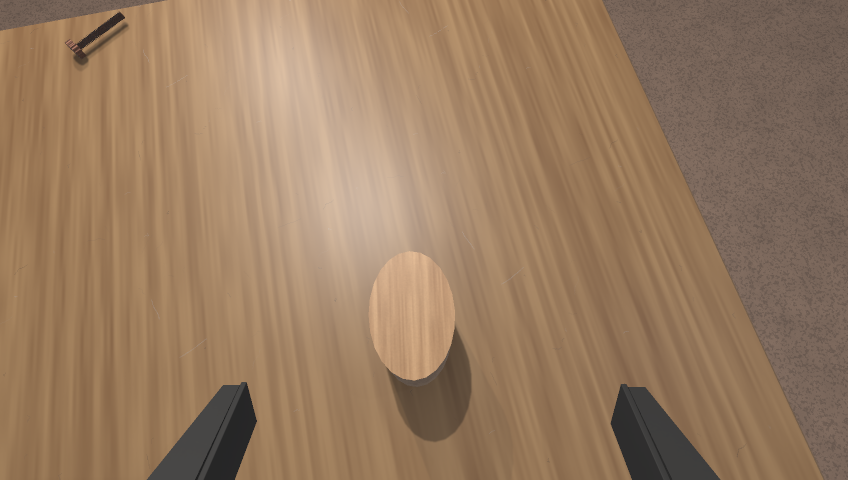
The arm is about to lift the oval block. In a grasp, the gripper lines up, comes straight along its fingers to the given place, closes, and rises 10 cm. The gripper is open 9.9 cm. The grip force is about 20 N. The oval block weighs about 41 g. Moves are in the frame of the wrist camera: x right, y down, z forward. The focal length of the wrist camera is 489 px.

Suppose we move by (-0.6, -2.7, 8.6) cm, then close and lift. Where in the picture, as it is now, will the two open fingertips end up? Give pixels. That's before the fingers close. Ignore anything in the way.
(305, 278) and (525, 278)

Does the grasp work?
Yes
